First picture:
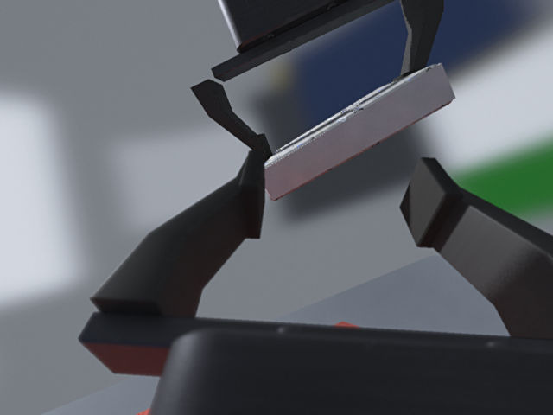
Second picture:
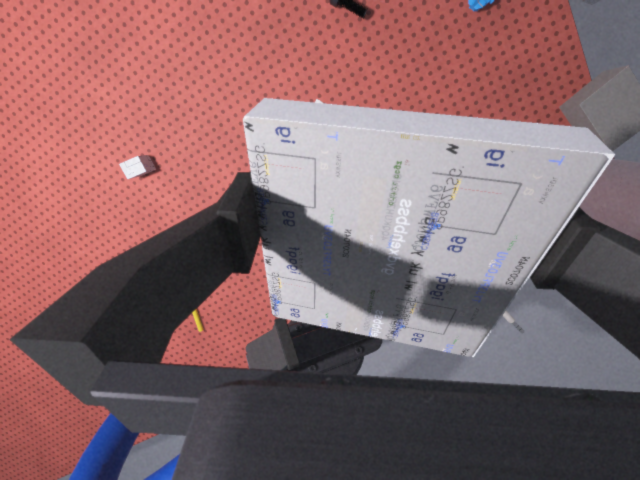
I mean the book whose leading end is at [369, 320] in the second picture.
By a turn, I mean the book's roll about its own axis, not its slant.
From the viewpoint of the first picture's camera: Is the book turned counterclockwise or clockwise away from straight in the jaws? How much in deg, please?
10 degrees counterclockwise
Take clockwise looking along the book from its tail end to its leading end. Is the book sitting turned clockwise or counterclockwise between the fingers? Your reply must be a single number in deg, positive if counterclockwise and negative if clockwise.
-10
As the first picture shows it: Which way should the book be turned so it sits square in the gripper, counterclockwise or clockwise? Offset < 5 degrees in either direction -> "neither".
clockwise
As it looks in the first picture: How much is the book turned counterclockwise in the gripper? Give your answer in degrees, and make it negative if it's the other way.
+10
